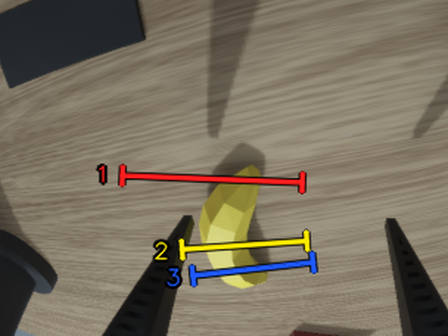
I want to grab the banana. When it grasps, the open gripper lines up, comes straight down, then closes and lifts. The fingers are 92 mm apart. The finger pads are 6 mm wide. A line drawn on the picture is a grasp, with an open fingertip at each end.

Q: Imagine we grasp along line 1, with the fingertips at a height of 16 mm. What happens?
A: The fingers miss it, and close on air.
